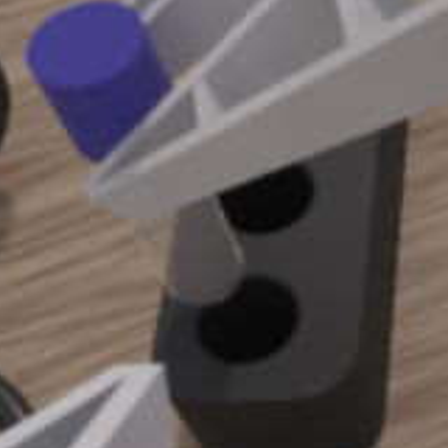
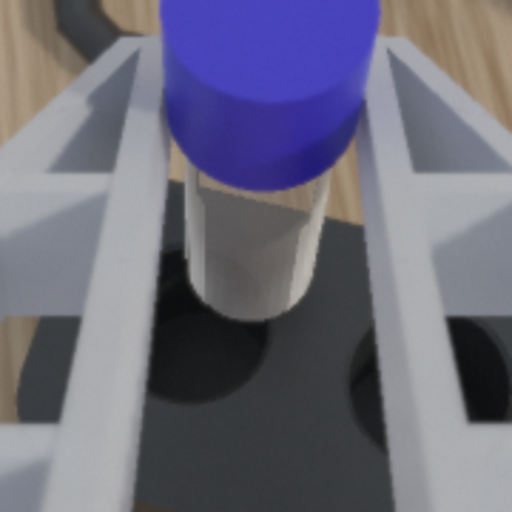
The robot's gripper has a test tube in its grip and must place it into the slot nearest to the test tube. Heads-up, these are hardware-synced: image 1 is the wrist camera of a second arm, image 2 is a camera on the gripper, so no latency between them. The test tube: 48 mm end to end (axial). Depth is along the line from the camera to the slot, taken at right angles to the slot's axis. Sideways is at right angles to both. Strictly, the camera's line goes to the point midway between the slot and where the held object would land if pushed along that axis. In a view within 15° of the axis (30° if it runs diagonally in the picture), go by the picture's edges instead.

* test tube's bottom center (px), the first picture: [206, 275]
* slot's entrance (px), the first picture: [247, 318]
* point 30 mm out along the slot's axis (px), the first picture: [187, 200]
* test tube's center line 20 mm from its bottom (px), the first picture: [162, 191]
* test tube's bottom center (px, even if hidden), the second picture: [250, 263]
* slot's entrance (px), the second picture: [190, 320]
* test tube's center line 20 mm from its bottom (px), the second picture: [256, 178]
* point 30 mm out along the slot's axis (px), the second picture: [172, 203]
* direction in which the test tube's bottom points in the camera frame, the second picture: [-0.04, 0.49, 0.87]
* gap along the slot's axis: 5.2 mm
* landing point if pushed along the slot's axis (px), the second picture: [250, 281]
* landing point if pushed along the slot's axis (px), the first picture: [216, 294]
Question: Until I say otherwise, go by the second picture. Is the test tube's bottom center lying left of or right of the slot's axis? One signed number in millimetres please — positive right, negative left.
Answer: 6.4
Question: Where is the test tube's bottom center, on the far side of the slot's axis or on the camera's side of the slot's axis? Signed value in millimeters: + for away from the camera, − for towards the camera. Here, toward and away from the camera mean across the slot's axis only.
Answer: 3.5
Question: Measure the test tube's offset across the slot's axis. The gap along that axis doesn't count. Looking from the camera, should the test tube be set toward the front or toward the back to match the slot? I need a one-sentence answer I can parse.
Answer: It should be set toward the front.
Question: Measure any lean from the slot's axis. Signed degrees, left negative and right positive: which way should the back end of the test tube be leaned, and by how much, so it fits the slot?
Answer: -2°
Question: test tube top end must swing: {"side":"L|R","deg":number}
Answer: {"side":"L","deg":2}
